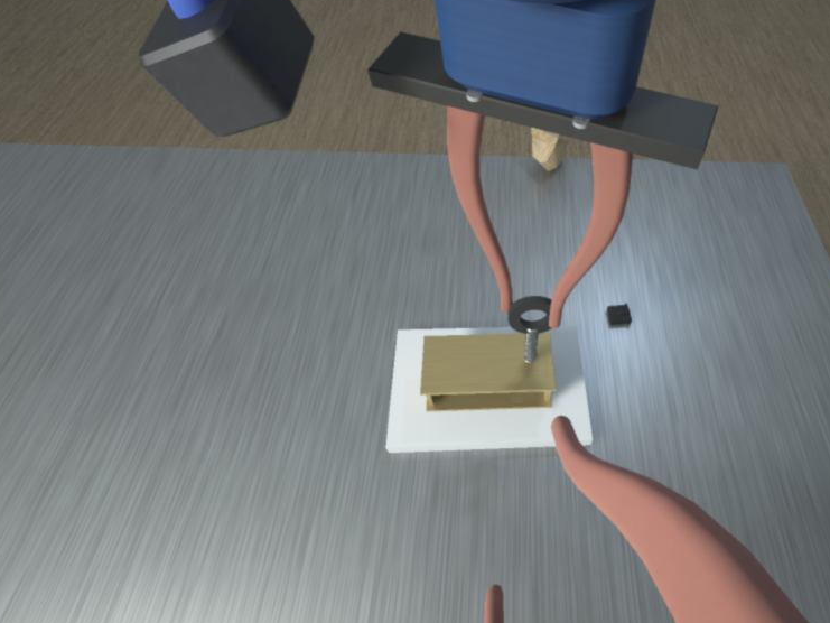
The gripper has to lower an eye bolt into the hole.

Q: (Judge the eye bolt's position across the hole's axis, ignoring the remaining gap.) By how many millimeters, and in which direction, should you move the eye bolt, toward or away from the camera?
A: 3 mm away from the camera
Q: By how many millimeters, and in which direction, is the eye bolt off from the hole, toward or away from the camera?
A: 3 mm toward the camera
